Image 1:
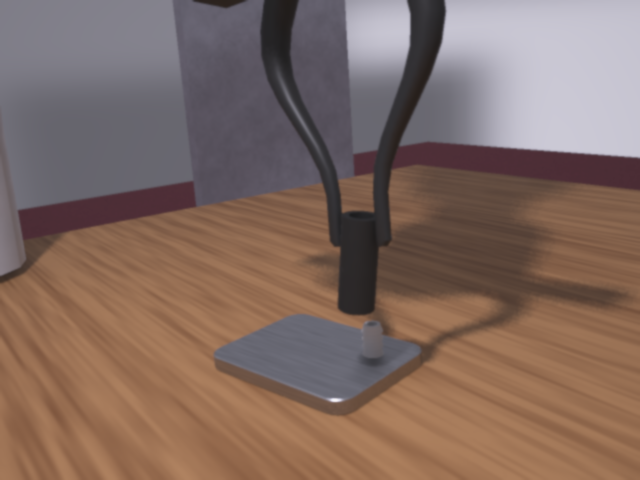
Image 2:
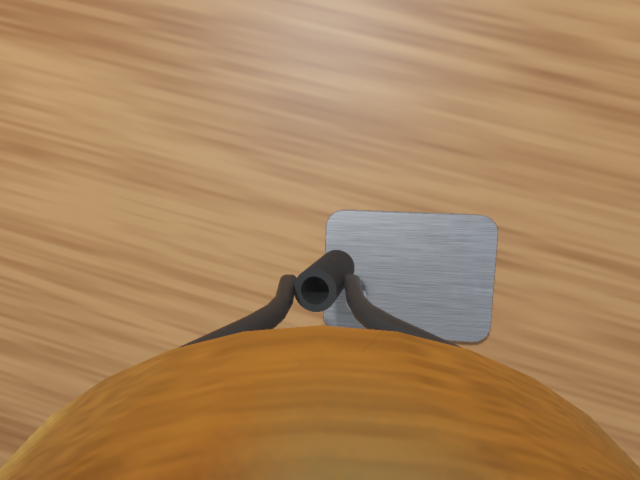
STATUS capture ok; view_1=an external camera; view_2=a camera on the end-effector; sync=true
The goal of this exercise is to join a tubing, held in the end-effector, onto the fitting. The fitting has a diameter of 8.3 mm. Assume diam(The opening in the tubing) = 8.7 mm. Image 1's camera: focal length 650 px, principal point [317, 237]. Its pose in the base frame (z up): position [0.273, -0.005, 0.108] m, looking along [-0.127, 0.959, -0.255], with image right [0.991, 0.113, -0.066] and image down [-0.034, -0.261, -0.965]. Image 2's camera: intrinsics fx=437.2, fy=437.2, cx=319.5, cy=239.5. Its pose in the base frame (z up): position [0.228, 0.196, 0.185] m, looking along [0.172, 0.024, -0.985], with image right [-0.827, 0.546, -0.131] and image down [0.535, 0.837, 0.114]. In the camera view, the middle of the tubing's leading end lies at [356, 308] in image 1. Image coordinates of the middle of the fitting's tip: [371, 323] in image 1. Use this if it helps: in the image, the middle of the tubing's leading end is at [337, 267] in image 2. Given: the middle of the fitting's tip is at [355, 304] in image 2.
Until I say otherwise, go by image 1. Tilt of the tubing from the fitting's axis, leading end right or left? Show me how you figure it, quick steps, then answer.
Leading end at [356, 308]
30 mm back along its center line: [360, 227]
If it were straight, that would be at [351, 226]
The difference has a component of 9.0 px right
At about 2.92 px/mm, that's 9.0 / 2.92 = 3.1 mm
Its tail end leans asin(3.1 / 30) = 6° that way, so its leading end points left
Answer: Left
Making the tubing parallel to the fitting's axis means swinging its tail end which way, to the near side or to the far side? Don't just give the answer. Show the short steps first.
If it were straight, the tubing would be seen about 69° from end-on
It's seen about 67° from end-on
Its tail end leans 69 - 67 = 2° to the near side, so its leading end points to the far side
Answer: Far side
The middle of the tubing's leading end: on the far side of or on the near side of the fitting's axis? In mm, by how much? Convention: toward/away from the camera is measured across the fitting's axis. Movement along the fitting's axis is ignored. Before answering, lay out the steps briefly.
Image 1: leading end at [356, 308], fitting at [371, 323]
Image 2: leading end at [337, 267], fitting at [355, 304]
Let g be the gap along the axis, d the offset away from image 1's camera, and s the offset to the right in image 1
s ≈ -5.5 mm
In image 1 it looks 5.7 mm out along the axis: 0.92 g + 0.38 d = 5.7
In image 2 it looks -9.4 mm across the axis (right is positive): 0.74 d - 0.68 s = -9.4
Solving: g = 13.5 mm, d = -17.8 mm
Answer: 17.8 mm to the near side
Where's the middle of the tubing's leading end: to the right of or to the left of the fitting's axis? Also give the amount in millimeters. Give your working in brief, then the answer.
Leading end at [356, 308], fitting at [371, 323]
Gap along the axis ≈ 13.6 mm
Pushed straight on, it lands at [357, 343]
Its miss has a component of 14.8 px left
Scale that way ≈ 2.67 px/mm
Offset = 14.8 / 2.67 = 5.5 mm
Answer: 5.5 mm left
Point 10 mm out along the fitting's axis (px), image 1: [370, 299]
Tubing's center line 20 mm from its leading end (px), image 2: [325, 279]
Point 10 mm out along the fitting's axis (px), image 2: [354, 310]
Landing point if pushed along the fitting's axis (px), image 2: [340, 261]
